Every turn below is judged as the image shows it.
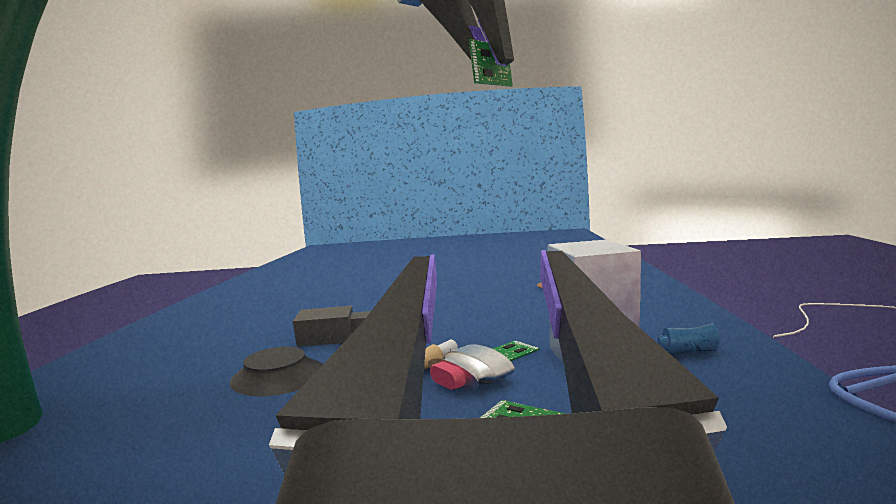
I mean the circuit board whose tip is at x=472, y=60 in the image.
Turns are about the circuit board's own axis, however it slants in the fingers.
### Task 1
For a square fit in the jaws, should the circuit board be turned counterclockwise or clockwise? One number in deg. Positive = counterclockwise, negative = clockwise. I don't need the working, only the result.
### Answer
18
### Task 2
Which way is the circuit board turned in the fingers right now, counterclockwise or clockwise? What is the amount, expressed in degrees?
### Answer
Clockwise, 18°
